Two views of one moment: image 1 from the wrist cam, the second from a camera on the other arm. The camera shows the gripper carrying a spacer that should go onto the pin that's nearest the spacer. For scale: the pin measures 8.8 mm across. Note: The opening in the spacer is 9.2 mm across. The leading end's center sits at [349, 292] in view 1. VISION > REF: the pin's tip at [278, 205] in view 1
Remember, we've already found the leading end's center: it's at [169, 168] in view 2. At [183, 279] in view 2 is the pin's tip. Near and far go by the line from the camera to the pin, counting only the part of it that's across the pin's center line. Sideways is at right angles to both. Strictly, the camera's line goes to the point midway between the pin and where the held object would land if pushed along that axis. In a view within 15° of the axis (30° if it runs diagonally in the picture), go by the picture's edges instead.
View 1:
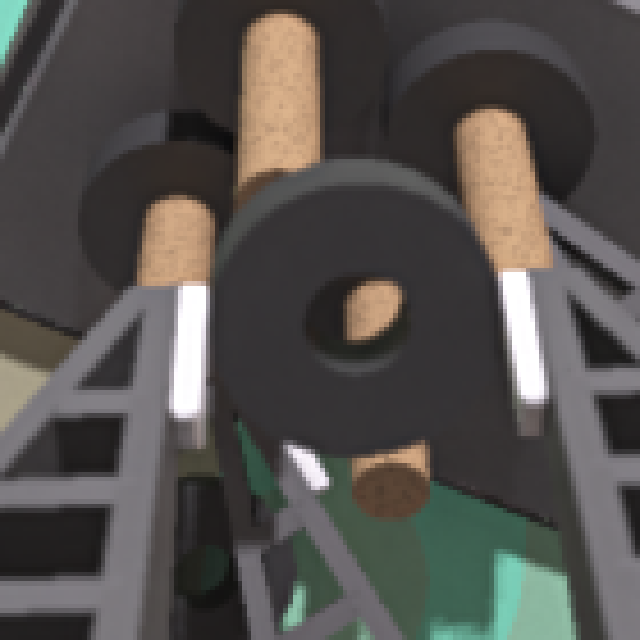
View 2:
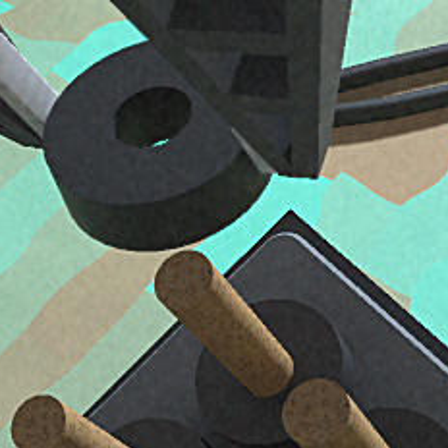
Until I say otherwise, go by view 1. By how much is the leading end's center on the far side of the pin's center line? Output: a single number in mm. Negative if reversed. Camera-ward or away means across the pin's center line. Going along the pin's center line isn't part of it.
-5
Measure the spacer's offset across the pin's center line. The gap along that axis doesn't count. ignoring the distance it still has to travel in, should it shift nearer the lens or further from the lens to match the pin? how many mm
further from the lens, 5 mm
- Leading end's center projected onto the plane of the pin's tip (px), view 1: [343, 164]
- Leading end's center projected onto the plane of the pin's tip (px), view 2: [237, 255]
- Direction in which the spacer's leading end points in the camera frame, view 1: [-0.03, -0.29, 0.96]
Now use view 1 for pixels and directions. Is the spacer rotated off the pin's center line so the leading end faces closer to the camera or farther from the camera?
Farther
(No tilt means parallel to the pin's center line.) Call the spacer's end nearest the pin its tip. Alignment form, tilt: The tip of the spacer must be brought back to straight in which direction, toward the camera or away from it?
The tip must be brought back 14.8° toward the camera.
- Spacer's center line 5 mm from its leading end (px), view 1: [354, 312]
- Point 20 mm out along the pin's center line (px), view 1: [277, 318]
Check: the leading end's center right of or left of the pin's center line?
Right
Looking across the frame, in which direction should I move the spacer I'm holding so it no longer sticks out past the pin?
To the left.
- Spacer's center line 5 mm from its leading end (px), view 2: [158, 136]
